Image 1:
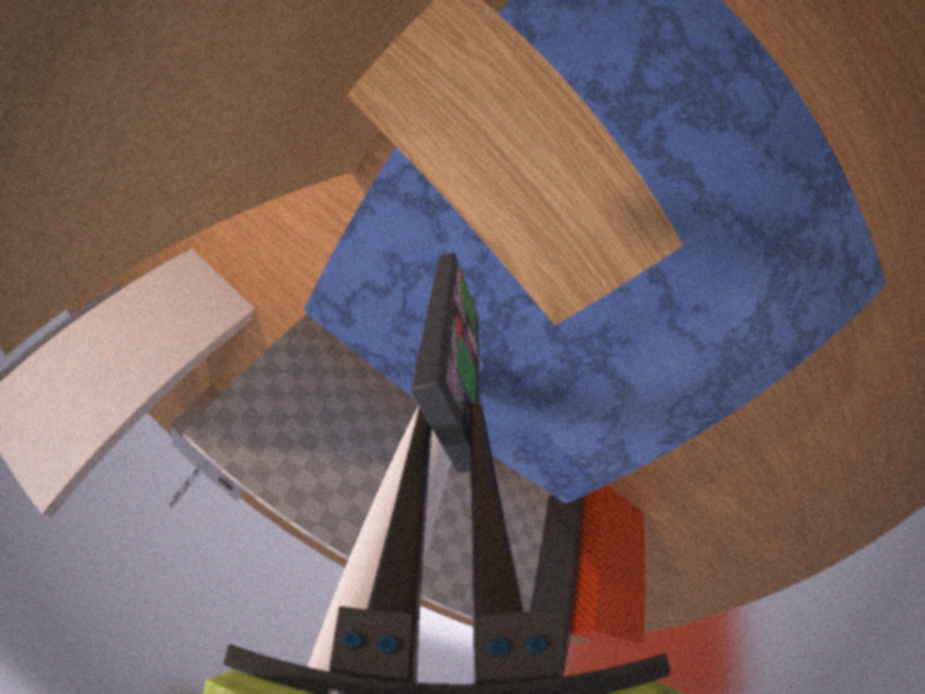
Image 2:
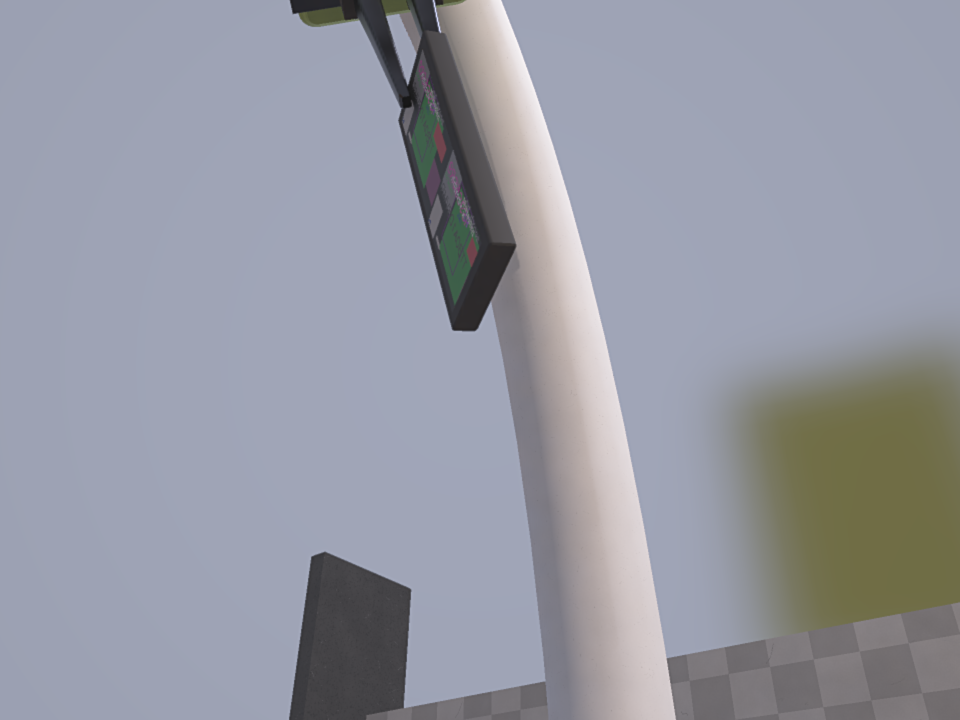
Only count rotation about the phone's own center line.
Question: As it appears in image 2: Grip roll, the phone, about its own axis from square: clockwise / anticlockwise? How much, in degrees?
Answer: clockwise, 19°

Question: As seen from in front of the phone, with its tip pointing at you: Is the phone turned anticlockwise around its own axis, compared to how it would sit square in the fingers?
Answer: no

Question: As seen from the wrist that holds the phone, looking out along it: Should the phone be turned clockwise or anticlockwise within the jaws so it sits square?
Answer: clockwise

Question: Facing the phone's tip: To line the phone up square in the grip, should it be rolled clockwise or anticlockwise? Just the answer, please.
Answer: anticlockwise
